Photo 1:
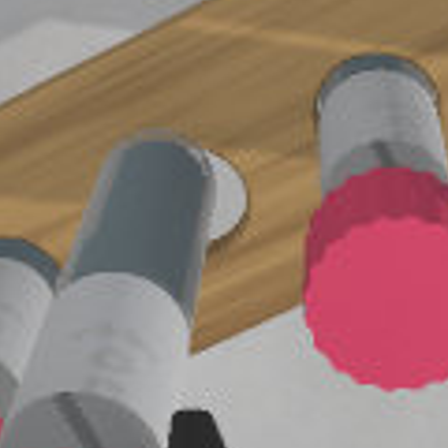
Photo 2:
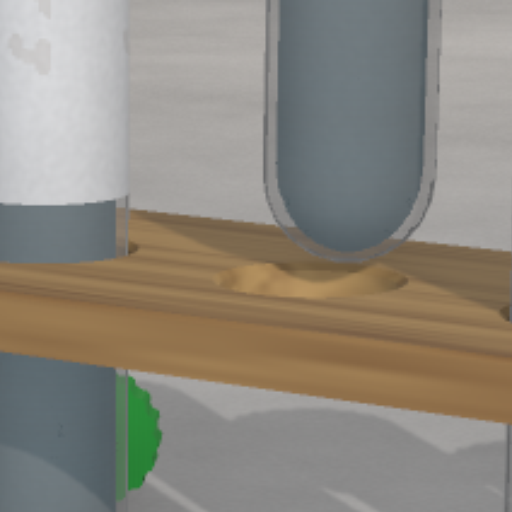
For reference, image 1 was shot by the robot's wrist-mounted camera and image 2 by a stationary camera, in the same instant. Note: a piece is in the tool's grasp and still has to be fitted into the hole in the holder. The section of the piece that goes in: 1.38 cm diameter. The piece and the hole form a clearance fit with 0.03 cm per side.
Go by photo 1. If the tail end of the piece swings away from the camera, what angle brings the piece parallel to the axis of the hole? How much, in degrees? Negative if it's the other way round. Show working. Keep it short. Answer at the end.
If it were straight, the piece would be seen about 22° from end-on
It's seen about 21° from end-on
Its tail end leans 22 - 21 = 1° towards the camera, so its tip points away from the camera
So: 1

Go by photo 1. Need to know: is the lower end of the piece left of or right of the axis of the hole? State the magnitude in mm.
3.9 mm left

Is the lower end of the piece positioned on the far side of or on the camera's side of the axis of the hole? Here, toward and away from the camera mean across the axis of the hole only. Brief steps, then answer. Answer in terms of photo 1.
Photo 1: tip at [162, 167], hole at [187, 205]
Photo 2: tip at [347, 259], hole at [309, 279]
Let g be the gap along the axis, d the offset away from photo 1's camera, and s the offset to the right in photo 1
s ≈ -3.9 mm
In photo 1 it looks -3.9 mm out along the axis: 0.39 g + 0.92 d + 0.02 s = -3.9
In photo 2 it looks 1.6 mm out along the axis: 0.98 g - 0.06 d - 0.17 s = 1.6
Solving: g = 0.7 mm, d = -4.4 mm
So: camera's side
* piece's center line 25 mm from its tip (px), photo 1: [139, 250]
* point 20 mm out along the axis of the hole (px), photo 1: [174, 275]
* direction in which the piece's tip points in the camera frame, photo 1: [0.04, -0.30, 0.95]
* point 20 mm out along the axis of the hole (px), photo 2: [314, 23]
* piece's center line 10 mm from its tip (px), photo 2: [350, 134]
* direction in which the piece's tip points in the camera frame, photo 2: [-0.01, 0.96, 0.27]
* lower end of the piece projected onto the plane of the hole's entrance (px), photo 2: [346, 268]
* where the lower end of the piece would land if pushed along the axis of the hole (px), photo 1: [163, 165]

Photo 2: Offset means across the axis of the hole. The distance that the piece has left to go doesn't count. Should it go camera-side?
Yes.

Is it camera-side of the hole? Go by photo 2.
No.
